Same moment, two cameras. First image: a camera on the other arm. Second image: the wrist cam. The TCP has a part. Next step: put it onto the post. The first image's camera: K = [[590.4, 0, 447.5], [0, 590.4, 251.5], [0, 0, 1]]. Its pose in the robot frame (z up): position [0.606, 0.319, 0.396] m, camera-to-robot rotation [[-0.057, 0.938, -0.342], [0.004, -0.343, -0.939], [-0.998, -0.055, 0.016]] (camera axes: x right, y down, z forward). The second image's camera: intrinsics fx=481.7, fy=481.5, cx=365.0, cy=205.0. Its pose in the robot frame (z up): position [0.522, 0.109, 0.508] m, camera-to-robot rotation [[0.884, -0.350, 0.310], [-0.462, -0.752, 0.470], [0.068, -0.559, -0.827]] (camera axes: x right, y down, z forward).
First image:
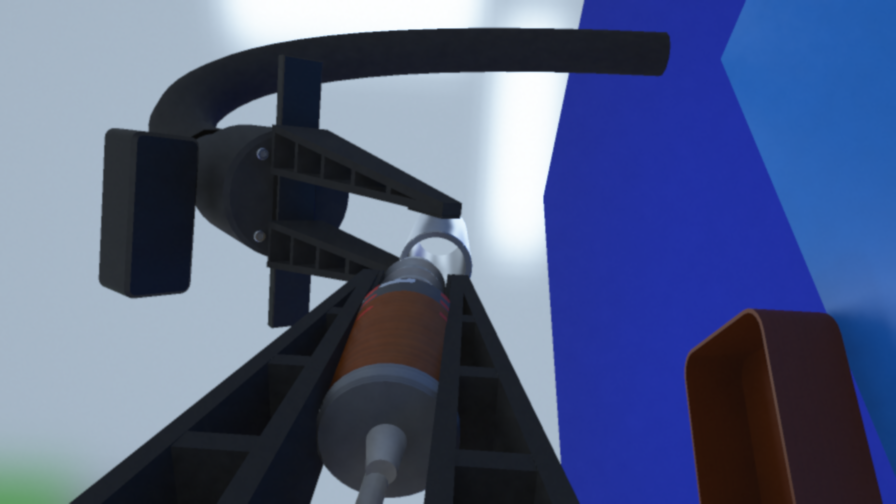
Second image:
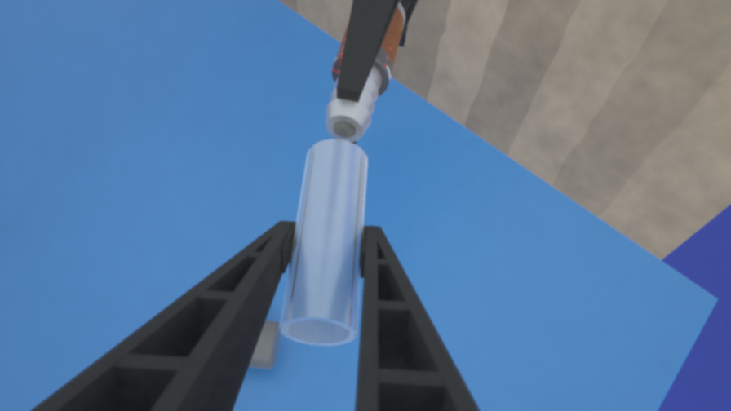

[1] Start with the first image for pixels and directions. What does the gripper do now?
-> Tilt the part's tail end 8 deg towards the camera, pivoting on its leading end. Move the part 0.0043 m left. Then slide it straight on.

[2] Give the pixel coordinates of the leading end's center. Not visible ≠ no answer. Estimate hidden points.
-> (435, 267)

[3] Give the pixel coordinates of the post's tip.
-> (415, 279)

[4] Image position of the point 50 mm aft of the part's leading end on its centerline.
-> (439, 234)

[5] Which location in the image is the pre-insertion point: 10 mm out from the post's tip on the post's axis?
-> (417, 263)

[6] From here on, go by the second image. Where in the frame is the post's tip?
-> (344, 129)

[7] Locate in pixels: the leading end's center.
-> (337, 159)

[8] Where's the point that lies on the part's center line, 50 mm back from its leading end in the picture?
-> (318, 327)

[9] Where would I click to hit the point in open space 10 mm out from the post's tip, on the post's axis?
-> (336, 154)

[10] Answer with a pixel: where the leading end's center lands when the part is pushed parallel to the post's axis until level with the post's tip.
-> (343, 139)

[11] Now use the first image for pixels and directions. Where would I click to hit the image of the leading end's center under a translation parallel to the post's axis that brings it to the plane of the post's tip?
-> (434, 279)

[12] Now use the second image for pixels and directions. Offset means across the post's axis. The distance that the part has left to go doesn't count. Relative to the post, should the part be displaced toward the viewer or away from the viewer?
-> Toward the viewer

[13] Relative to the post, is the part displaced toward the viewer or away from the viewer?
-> Away from the viewer
